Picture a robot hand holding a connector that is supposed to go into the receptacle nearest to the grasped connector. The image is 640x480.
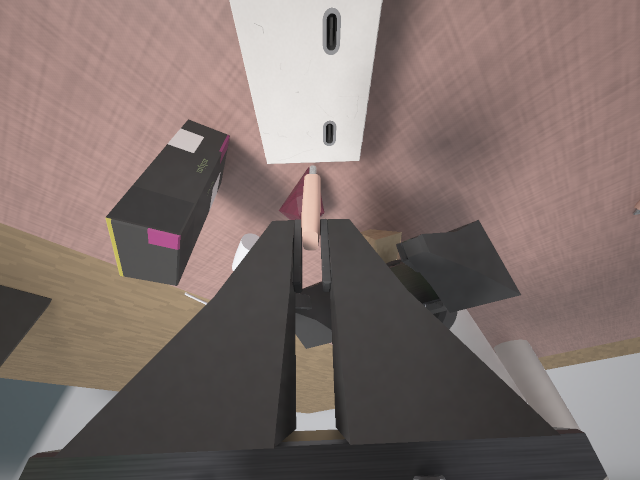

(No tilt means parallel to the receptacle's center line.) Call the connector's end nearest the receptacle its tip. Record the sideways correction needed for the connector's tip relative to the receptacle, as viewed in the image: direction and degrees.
Left, 2°
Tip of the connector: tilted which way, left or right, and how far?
2° to the right
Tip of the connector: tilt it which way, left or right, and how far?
2° to the left
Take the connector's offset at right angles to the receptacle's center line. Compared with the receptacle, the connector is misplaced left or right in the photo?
Left
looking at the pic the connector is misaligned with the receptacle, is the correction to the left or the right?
to the right
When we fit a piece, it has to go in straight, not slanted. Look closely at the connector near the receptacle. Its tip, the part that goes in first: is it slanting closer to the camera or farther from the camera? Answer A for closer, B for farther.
B
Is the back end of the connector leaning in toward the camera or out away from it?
toward
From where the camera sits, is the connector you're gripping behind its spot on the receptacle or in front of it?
Behind
